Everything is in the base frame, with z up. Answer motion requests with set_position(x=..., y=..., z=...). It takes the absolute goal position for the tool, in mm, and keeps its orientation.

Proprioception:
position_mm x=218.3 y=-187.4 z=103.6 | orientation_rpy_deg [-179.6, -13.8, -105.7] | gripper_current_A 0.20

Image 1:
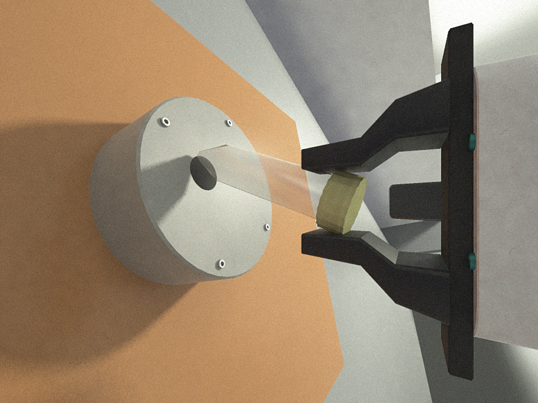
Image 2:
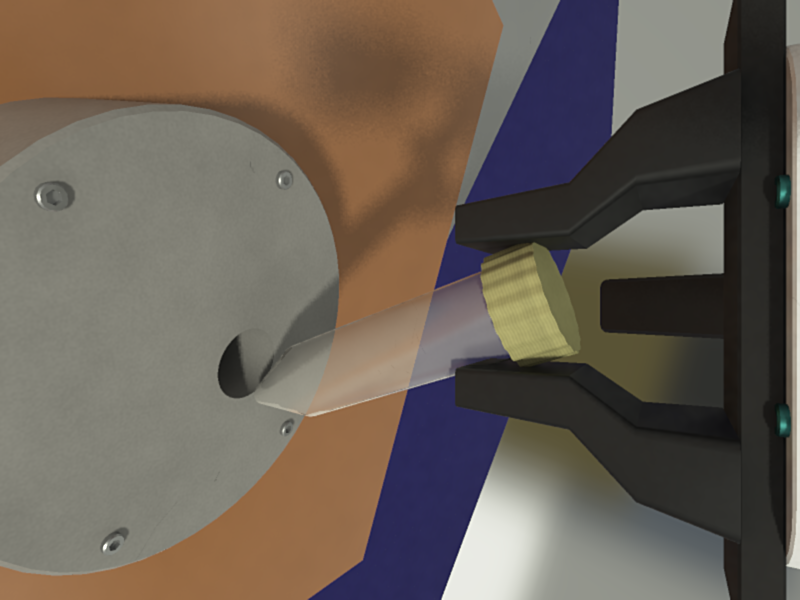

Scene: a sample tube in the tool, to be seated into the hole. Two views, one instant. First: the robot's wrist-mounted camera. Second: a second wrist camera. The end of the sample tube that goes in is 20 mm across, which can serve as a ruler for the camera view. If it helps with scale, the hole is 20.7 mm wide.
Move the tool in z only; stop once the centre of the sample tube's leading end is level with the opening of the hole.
set_position(x=218.3, y=-187.4, z=100.2)

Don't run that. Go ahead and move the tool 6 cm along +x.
set_position(x=278.3, y=-187.4, z=103.6)
